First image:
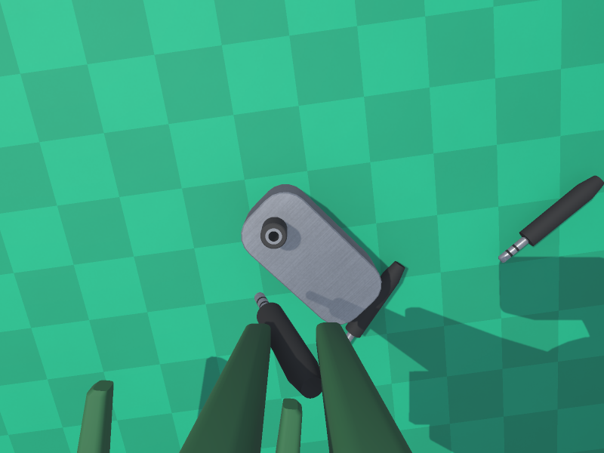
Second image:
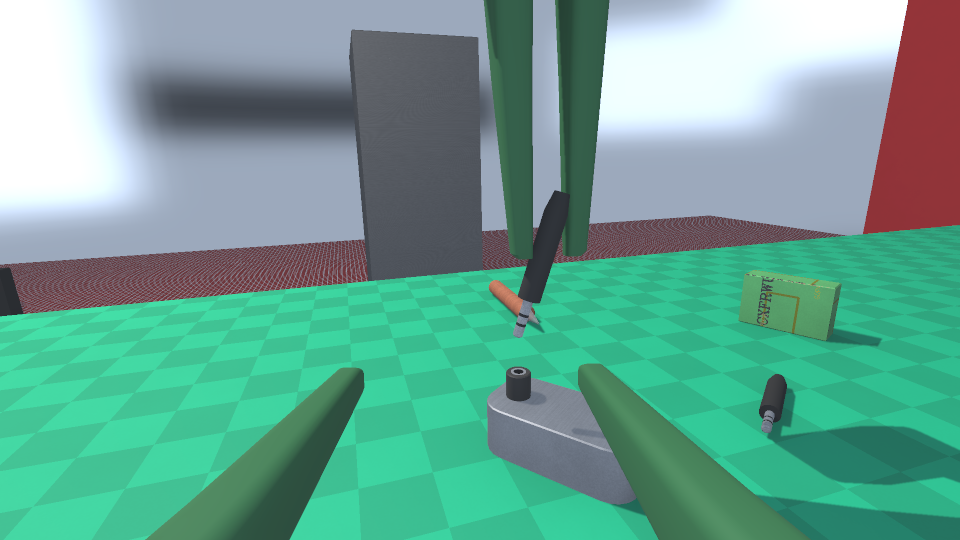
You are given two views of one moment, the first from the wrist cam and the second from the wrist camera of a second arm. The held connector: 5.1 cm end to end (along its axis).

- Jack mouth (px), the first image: (273, 236)
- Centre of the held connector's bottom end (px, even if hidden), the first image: (259, 296)
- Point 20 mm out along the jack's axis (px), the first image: (271, 253)
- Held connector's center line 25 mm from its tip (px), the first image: (279, 332)
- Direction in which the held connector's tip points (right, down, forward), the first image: [-0.31, -0.24, 0.92]
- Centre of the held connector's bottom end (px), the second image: (517, 336)
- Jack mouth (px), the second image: (518, 371)
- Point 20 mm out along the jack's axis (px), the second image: (518, 323)
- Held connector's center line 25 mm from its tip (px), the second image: (538, 268)
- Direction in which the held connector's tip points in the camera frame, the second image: [-0.27, 0.94, 0.20]
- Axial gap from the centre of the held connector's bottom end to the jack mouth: 21 mm
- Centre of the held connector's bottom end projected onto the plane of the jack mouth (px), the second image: (517, 390)
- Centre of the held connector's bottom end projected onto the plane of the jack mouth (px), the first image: (263, 273)
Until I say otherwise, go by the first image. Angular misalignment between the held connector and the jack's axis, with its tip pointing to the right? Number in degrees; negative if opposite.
-17
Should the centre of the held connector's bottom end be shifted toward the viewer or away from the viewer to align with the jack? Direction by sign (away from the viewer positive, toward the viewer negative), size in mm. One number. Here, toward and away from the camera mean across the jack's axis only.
-15
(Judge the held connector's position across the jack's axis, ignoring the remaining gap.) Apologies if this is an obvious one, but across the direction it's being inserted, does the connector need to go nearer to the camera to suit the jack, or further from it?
nearer
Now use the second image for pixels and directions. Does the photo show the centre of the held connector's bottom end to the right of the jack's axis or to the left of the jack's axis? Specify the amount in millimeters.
0 mm
